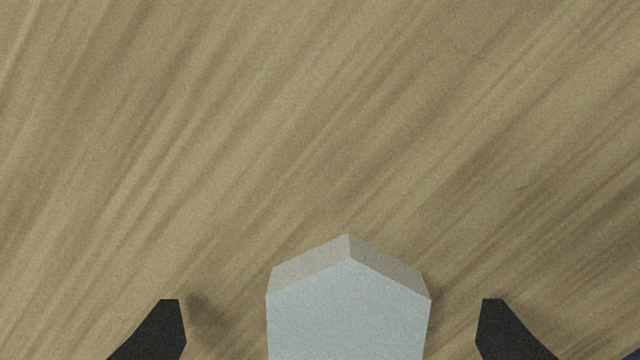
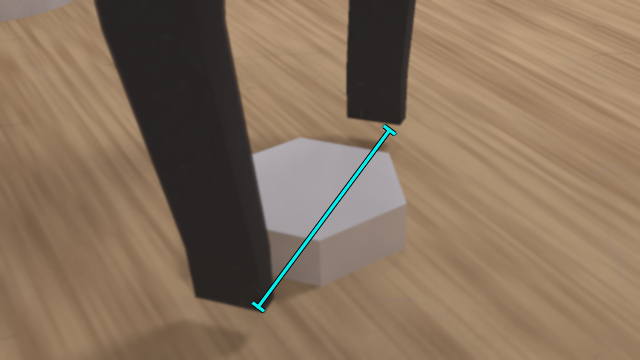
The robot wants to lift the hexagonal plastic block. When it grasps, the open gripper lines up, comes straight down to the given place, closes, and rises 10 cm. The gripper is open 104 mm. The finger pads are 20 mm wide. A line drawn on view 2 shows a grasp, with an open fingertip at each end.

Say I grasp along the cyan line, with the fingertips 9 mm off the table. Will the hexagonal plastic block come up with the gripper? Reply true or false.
true
